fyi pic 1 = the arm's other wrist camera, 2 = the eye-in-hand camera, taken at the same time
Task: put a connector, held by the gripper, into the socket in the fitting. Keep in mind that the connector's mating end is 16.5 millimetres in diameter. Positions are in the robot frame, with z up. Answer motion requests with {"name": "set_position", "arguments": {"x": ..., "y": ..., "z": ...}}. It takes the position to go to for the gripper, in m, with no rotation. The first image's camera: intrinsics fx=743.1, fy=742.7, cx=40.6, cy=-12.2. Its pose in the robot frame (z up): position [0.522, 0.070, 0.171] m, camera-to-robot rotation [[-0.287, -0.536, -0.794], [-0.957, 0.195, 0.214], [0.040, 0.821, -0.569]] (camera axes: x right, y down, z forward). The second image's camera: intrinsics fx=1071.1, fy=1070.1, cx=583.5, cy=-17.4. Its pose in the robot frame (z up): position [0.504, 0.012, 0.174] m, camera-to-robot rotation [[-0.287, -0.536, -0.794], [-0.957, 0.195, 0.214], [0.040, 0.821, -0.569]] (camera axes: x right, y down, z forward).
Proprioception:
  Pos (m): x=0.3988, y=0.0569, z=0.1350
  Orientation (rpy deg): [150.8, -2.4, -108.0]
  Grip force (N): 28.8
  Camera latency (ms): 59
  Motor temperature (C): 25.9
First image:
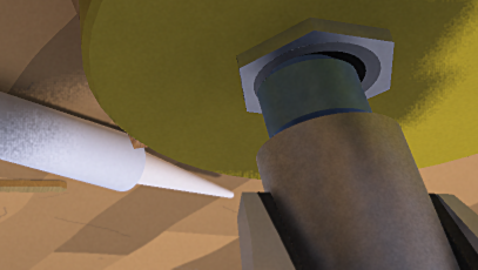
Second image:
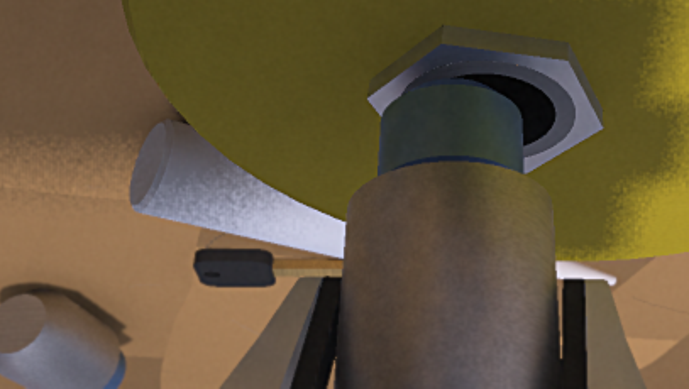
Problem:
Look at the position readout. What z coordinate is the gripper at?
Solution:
0.1350
